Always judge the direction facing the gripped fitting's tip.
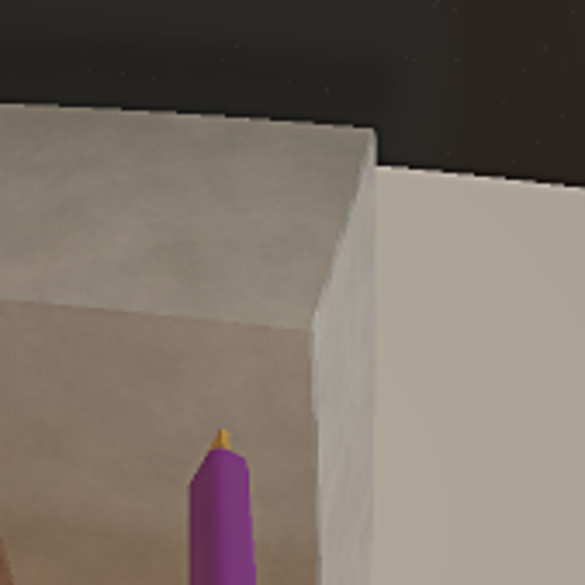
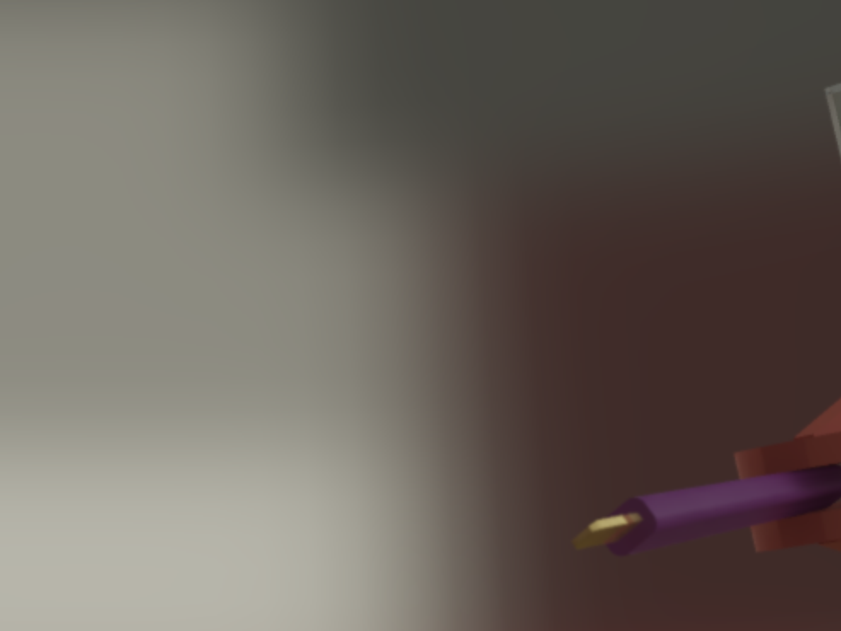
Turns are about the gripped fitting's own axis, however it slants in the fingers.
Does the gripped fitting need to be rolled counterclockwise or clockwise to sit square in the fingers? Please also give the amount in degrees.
Clockwise, 27.0°

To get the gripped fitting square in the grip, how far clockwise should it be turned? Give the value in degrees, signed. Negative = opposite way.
27.0
